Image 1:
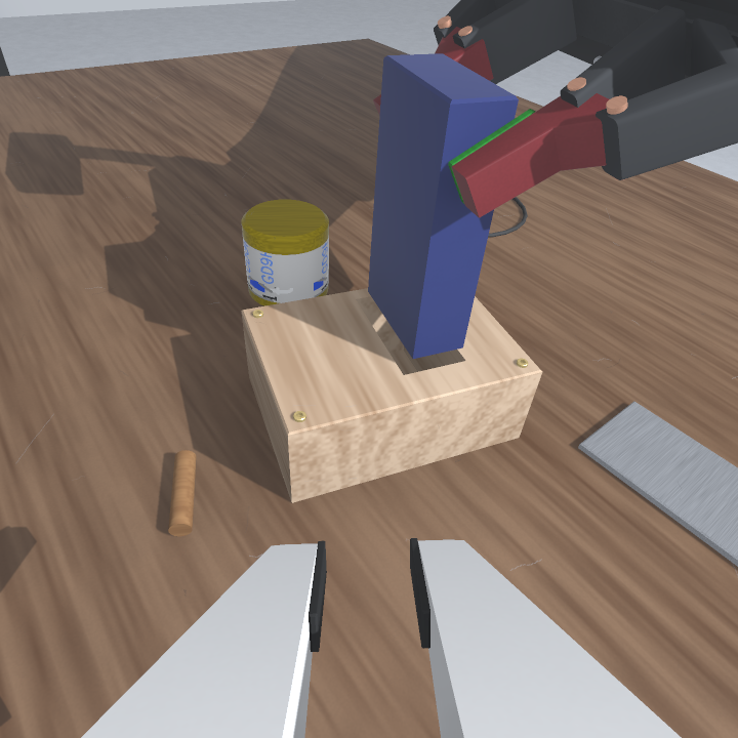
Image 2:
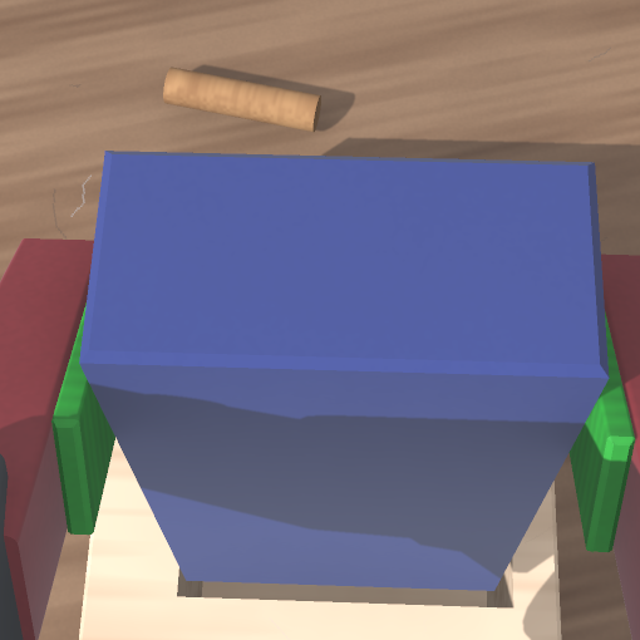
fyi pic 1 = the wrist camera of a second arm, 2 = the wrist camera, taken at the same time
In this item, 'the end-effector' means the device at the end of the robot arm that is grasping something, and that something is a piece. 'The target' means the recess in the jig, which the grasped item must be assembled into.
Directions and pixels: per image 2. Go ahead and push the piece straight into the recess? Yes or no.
Yes. It's lined up and straight, so push it straight in.
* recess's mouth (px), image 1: (407, 328)
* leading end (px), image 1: (412, 319)
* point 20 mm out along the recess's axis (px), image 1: (413, 284)
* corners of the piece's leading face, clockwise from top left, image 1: (370, 294), (412, 286), (459, 348), (413, 358)
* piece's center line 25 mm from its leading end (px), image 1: (420, 262)
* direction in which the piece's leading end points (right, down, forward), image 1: [-0.06, 0.74, 0.67]
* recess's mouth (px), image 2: (346, 515)
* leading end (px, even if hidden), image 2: (341, 516)
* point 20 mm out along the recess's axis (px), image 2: (348, 477)
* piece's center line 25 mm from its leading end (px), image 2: (342, 465)
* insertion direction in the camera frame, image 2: [0.01, 0.43, 0.90]
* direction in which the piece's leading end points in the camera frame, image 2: [0.02, 0.43, 0.90]
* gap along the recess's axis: 4 mm
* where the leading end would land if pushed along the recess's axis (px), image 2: (341, 523)
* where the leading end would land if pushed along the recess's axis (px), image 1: (411, 328)
